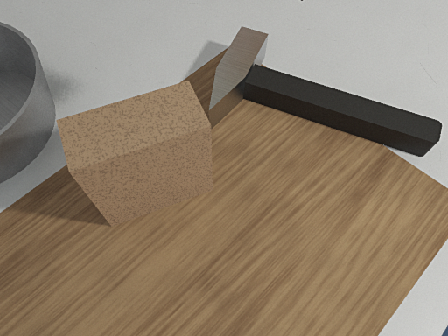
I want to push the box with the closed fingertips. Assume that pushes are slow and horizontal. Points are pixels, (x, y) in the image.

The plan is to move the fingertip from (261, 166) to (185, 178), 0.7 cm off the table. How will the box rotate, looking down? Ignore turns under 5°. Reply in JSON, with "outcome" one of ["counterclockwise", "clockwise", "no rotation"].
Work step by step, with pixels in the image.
In the image, it goes mostly left.
The center of mass is at (146, 160). Projected to the push's height, it's at (154, 183).
The push's line passes through the center of mass.
Pushing left, through the center of mass, slides it with almost no turn.
Answer: {"outcome": "no rotation"}
